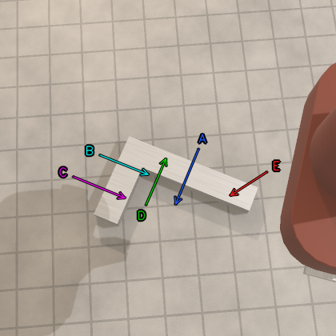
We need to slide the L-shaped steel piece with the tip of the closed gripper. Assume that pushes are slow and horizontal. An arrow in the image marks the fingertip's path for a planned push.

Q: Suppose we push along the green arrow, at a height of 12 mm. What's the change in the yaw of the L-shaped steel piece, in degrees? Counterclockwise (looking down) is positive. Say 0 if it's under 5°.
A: -16
